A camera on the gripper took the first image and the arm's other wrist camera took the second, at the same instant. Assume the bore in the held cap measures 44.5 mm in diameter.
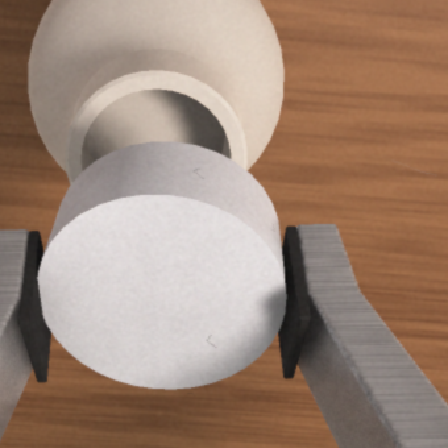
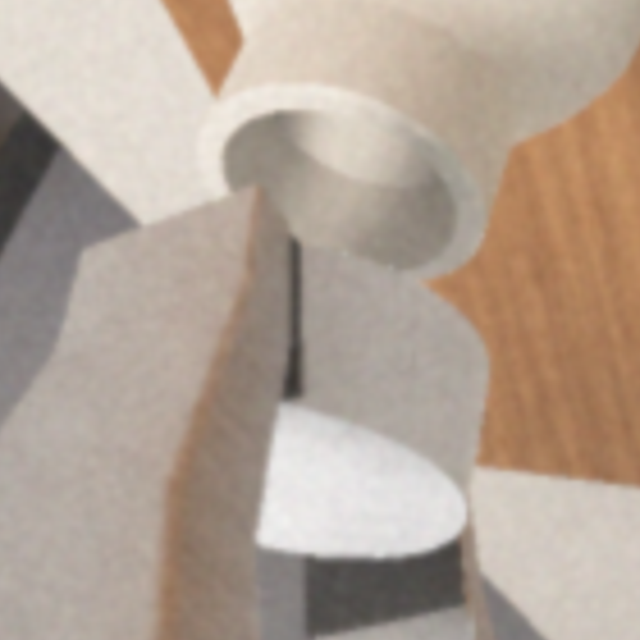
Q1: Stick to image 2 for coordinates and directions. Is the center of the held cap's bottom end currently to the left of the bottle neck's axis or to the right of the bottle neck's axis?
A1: right
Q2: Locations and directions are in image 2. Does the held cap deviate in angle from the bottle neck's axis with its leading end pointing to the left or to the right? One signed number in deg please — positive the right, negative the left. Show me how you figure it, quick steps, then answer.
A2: Leading end at (306, 343)
10 mm back along its center line: (290, 413)
If it were straight, that would be at (281, 409)
The difference has a component of 9.6 px to the right
At about 8.07 px/mm, that's 9.6 / 8.07 = 1.2 mm
Its tail end leans asin(1.2 / 10) = 7° that way, so its leading end points to the left
Answer: -7
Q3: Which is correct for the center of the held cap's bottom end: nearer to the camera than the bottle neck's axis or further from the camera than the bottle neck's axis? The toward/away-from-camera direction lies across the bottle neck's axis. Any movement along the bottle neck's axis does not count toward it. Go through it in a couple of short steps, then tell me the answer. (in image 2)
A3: Image 2: leading end at (306, 343), bottle neck at (336, 196)
Image 1: leading end at (167, 242), bottle neck at (156, 163)
Let g be the gap along the axis, d the offset away from image 2's camera, and s the offset to the right in image 2
s ≈ 3.5 mm
In image 2 it looks 18.9 mm out along the axis: 0.81 g + 0.59 d - 0.01 s = 18.9
In image 1 it looks 16.4 mm out along the axis: 0.39 g - 0.55 d + 0.74 s = 16.4
Solving: g = 27.5 mm, d = -5.6 mm
Answer: nearer
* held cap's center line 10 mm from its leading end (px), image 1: (164, 270)
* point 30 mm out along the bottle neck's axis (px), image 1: (156, 222)
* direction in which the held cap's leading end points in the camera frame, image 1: [0.08, -0.62, 0.78]
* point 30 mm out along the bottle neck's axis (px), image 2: (267, 369)
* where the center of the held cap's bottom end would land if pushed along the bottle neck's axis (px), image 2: (368, 183)
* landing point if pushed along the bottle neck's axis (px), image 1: (165, 186)
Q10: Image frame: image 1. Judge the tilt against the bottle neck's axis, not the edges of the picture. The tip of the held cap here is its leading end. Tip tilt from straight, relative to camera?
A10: 5° toward the camera.
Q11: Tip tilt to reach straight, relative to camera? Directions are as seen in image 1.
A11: 5° away from the camera.
